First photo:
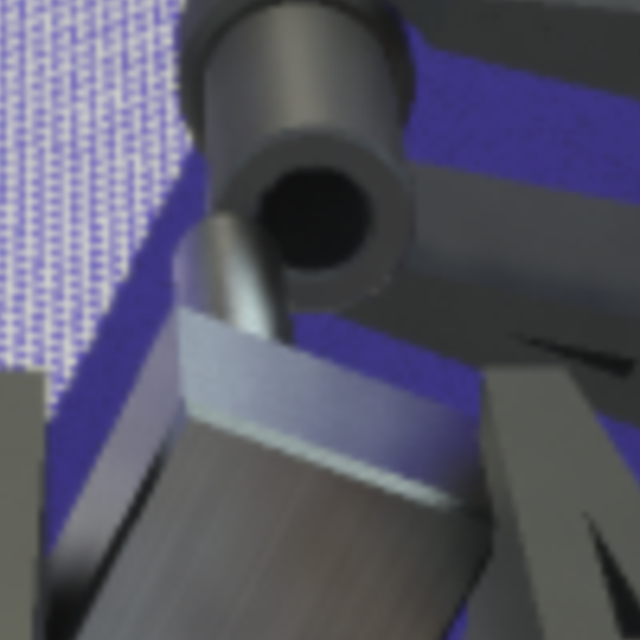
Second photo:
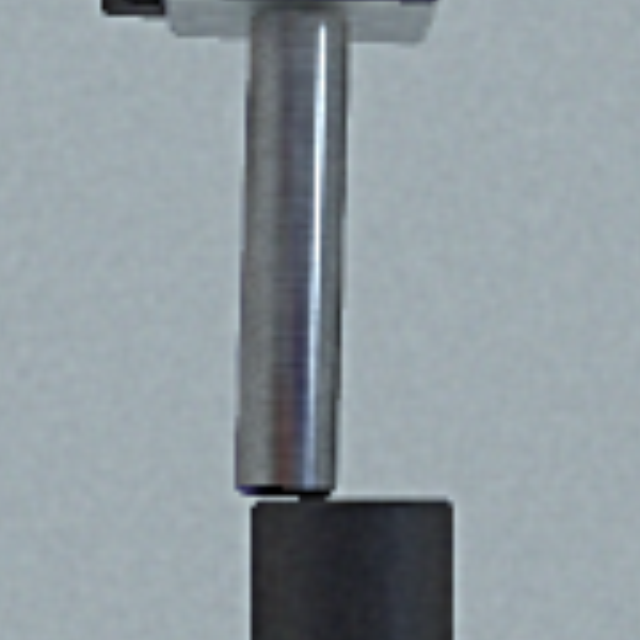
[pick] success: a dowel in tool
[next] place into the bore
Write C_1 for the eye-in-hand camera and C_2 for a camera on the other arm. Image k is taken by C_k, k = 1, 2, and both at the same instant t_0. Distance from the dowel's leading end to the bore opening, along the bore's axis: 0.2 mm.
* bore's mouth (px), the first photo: [313, 223]
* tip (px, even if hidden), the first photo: [227, 259]
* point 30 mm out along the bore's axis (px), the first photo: [346, 498]
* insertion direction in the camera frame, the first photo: [0.05, -0.24, 0.97]
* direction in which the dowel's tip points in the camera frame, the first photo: [0.02, -0.22, 0.97]
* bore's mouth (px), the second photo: [352, 500]
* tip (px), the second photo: [285, 496]
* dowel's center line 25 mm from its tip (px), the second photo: [298, 55]
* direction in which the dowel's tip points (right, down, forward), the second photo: [-0.03, 0.99, -0.11]
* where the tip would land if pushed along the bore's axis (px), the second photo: [285, 500]
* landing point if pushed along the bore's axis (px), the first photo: [226, 258]
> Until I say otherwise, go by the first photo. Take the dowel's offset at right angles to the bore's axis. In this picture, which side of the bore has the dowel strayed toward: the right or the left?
It has strayed toward the left.
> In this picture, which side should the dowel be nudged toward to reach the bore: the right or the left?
It should be nudged toward the right.
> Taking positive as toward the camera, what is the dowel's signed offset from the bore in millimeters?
-1.6 mm
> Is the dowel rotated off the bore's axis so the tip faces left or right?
left
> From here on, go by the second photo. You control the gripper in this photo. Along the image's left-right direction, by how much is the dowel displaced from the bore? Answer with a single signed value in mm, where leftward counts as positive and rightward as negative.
+3.8 mm
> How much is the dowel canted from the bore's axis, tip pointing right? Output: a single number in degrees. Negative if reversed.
-1.7
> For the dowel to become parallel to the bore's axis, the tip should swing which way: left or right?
right
